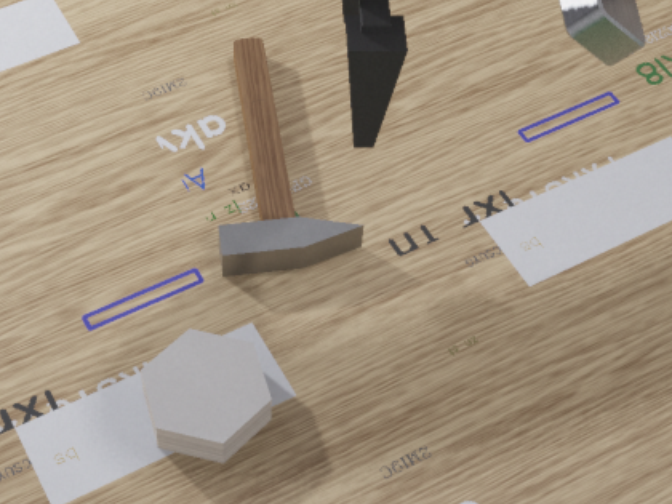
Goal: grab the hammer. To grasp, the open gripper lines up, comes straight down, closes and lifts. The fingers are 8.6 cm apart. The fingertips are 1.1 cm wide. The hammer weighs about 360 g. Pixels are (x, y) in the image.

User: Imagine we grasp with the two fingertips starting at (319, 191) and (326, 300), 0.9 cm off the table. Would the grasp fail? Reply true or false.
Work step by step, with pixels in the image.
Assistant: Way in: clear.
The fingers overlap it by 1.5 cm from their tips.
Width at the pads: 1.8 cm
Once gripped, the pads press on it about 15° from head-on.
Weight: about 360 g
Center of mass: (276, 232), 3.1 cm horizontally from the middle of where it's gripped
The pads can hold that.
Answer: false
